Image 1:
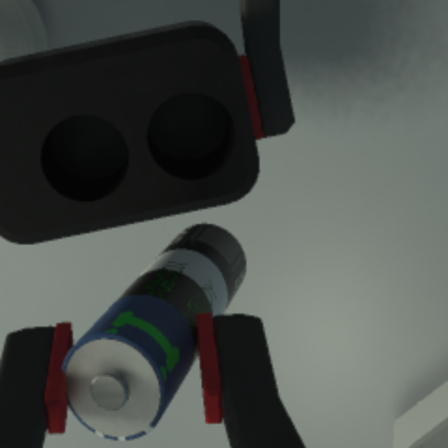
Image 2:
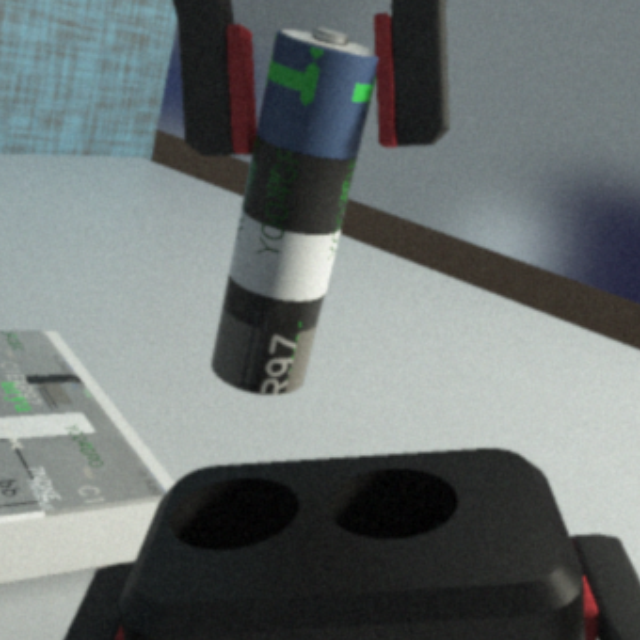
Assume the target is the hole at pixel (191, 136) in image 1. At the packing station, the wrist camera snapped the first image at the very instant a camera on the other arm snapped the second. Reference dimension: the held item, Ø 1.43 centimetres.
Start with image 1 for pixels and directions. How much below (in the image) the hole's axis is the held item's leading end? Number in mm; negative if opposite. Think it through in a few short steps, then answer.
Tip at [208, 261], hole at [191, 136]
Gap along the axis ≈ 10.4 mm
Pushed straight in, it lands at [204, 243]
Its miss has a component of 107.3 px down in the image
Scale that way ≈ 5.11 px/mm
Offset = 107.3 / 5.11 = 21.0 mm
Answer: 21.0
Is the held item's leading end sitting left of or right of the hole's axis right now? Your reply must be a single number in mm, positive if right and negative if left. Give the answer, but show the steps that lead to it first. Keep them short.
Tip at [208, 261], hole at [191, 136]
Gap along the axis ≈ 10.4 mm
Pushed straight in, it lands at [204, 243]
Its miss has a component of 14.0 px right
Scale that way ≈ 5.21 px/mm
Offset = 14.0 / 5.21 = 2.7 mm
Answer: 2.7
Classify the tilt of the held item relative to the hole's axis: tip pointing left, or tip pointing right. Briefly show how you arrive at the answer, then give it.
Tip at [208, 261]
50 mm back along its center line: [111, 388]
If it were straight, that would be at [233, 393]
The difference has a component of 121.0 px left
At about 7.97 px/mm, that's 121.0 / 7.97 = 15.2 mm
Its back end leans asin(15.2 / 50) = 18° that way, so its tip points right
Answer: right
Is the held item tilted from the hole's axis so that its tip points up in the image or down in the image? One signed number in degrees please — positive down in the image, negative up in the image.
-1
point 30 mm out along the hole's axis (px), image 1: [199, 171]
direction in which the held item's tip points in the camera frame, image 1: [0.31, -0.10, 0.95]
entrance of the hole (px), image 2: [234, 511]
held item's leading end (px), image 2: [257, 372]
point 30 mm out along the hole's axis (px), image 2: [206, 295]
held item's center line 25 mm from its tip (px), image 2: [291, 218]
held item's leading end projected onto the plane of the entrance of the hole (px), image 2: [264, 435]
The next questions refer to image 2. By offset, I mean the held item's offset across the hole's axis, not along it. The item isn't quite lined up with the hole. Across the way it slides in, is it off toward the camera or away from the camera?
away
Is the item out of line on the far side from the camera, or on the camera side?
On the far side from the camera, 20.4 mm.
